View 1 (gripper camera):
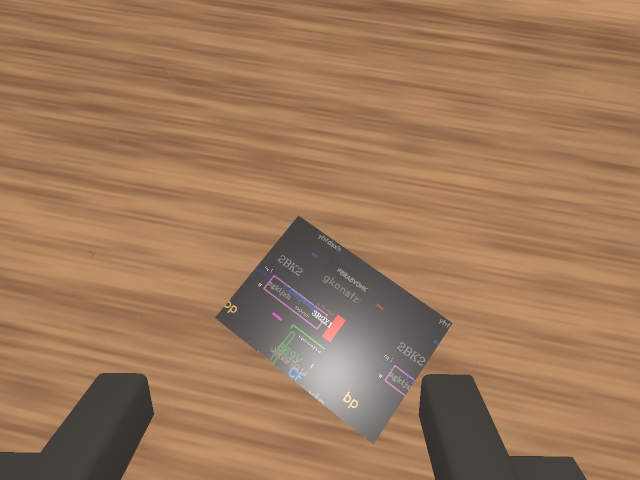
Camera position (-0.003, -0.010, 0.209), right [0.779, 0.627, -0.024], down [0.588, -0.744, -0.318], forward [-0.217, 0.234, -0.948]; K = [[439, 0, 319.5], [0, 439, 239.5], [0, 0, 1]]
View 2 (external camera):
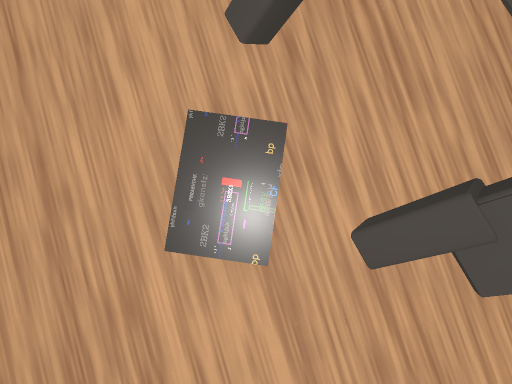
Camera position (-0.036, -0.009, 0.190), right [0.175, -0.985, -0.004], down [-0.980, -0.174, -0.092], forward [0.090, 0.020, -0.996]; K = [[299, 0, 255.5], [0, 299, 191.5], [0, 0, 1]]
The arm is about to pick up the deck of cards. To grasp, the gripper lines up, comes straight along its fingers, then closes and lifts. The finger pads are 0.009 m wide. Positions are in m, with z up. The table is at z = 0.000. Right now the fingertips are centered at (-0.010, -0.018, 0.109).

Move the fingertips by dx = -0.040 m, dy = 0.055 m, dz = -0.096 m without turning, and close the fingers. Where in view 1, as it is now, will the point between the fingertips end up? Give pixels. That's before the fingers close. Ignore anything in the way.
(316, 239)

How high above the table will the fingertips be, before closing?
0.013 m

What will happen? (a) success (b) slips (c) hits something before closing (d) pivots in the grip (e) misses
b

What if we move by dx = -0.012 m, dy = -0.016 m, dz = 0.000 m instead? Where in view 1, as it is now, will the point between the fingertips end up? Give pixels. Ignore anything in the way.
(193, 417)

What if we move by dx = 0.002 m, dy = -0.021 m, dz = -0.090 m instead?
(276, 438)
